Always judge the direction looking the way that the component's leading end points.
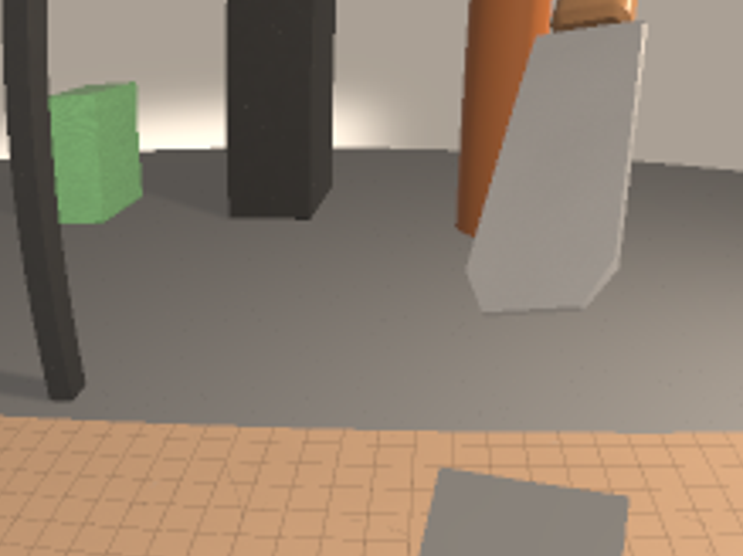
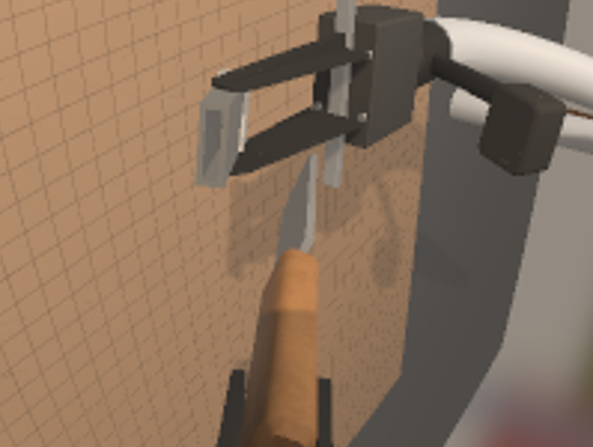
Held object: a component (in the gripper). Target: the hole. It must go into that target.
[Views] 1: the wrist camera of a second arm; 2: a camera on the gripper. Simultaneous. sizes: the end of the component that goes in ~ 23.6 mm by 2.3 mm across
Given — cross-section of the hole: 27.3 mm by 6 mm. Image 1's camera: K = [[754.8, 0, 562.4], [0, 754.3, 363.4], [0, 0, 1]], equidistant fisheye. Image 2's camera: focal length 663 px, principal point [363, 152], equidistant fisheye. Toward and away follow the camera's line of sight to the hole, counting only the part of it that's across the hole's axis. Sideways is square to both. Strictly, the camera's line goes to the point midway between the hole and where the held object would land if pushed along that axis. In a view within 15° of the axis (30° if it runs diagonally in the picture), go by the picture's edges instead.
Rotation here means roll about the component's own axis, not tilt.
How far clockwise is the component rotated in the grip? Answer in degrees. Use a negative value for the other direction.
+19
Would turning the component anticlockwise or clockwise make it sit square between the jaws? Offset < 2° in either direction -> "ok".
Anticlockwise
